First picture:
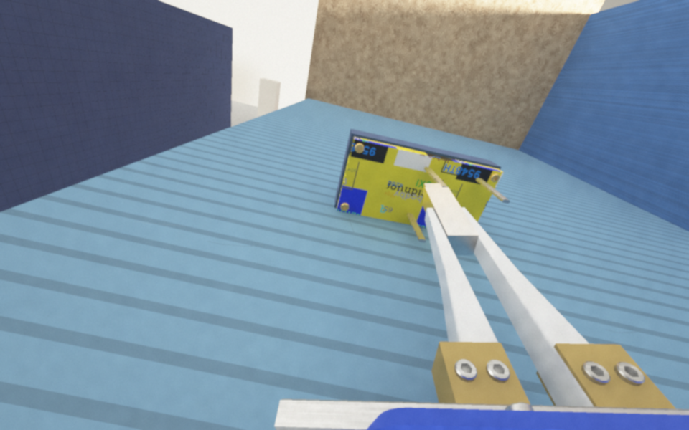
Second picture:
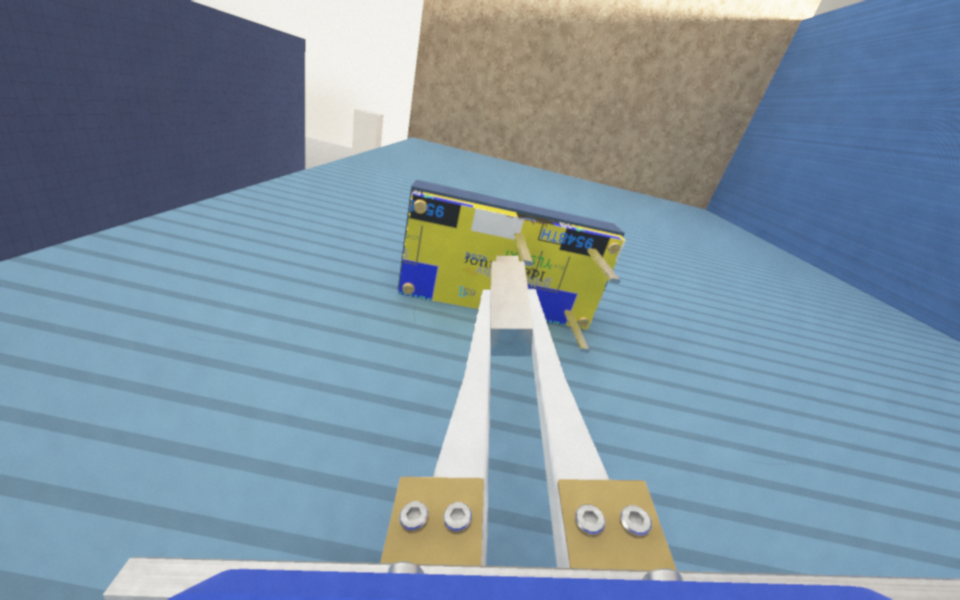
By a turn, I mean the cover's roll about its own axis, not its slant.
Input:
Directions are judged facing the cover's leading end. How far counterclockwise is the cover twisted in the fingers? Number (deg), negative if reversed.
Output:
0

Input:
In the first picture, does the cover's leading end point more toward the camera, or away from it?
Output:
Away
